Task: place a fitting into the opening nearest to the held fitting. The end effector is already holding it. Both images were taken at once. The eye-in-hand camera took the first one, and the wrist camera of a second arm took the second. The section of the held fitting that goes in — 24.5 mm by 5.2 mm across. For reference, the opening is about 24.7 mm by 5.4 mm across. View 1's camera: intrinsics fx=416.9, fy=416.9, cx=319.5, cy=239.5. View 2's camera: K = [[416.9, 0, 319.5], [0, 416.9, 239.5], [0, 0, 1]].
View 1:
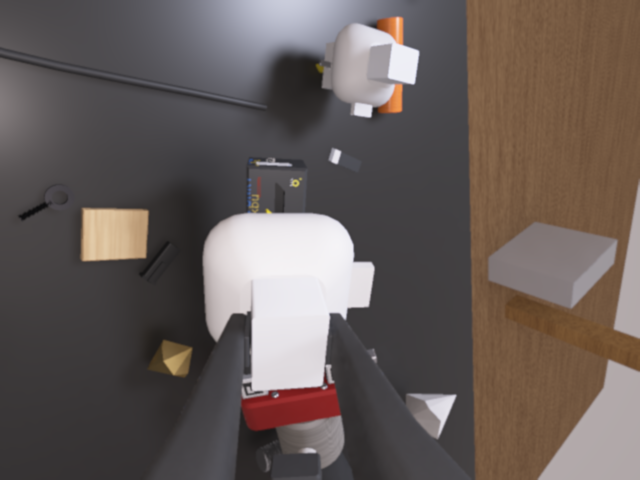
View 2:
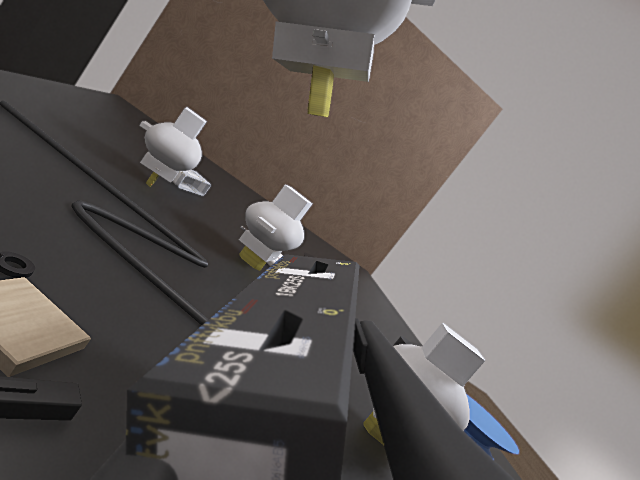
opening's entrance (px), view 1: (279, 204)
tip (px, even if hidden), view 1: (271, 234)
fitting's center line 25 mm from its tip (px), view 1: (275, 262)
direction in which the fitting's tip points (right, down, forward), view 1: [-0.17, -0.44, 0.88]
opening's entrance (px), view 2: (319, 267)
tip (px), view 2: (319, 115)
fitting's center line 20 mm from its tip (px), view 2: (327, 54)
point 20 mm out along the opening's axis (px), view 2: (324, 213)
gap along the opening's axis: 53.6 mm
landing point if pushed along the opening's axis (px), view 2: (306, 266)
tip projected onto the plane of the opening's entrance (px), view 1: (270, 204)
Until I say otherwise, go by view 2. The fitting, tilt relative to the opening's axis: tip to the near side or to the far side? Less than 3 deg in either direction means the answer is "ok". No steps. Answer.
far side
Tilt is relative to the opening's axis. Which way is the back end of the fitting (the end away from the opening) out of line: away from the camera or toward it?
Toward it
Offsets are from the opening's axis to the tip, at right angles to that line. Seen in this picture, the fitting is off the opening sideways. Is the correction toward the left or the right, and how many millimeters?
Toward the right, 4.8 mm
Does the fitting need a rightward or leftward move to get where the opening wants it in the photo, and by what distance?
Rightward, 4.8 mm
